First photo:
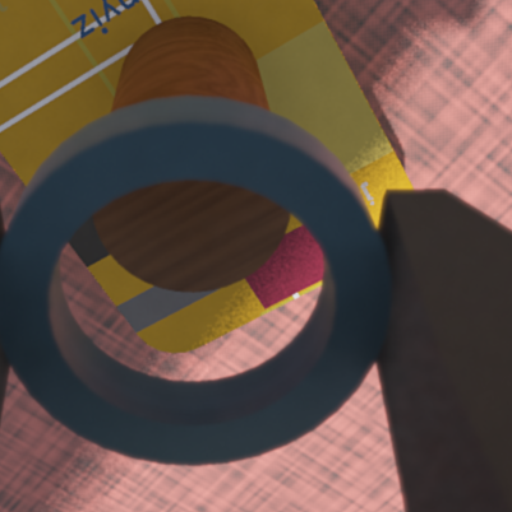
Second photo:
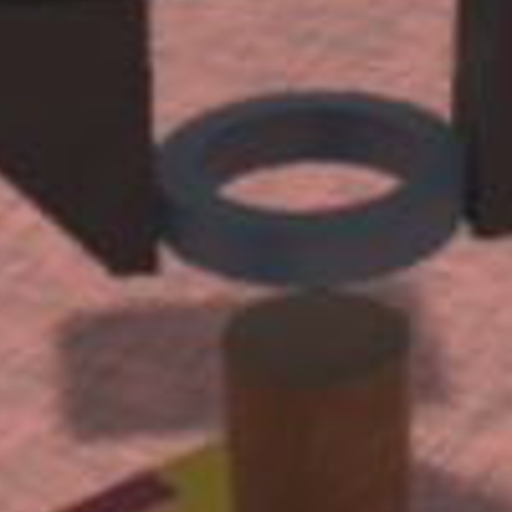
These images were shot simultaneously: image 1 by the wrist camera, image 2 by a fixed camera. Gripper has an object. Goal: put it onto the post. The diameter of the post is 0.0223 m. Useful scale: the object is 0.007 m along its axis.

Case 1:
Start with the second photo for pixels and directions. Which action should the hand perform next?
It's lined up and straight, so slide it straight on.
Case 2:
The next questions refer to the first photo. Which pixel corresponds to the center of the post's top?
[191, 205]
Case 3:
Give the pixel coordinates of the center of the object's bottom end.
[191, 272]
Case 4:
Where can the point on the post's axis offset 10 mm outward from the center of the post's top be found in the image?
[191, 245]
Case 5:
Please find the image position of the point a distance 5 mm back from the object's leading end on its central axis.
[192, 299]
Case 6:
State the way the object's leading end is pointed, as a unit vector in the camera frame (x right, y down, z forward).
[0.00, -0.46, 0.89]
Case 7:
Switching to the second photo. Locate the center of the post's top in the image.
[315, 336]
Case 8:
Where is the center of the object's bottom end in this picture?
[310, 214]
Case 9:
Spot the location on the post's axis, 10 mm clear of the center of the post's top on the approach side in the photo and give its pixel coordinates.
[312, 260]
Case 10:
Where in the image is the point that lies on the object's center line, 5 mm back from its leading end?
[308, 173]
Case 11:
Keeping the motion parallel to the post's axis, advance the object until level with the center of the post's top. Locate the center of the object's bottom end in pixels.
[314, 336]
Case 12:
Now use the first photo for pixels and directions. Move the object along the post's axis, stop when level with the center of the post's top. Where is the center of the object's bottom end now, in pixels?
[191, 204]
